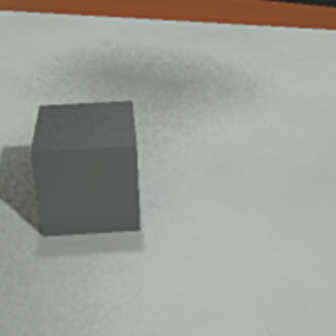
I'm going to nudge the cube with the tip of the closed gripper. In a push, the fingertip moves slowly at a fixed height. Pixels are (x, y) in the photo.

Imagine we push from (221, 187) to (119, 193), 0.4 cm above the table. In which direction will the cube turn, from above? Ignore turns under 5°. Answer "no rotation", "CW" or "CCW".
no rotation
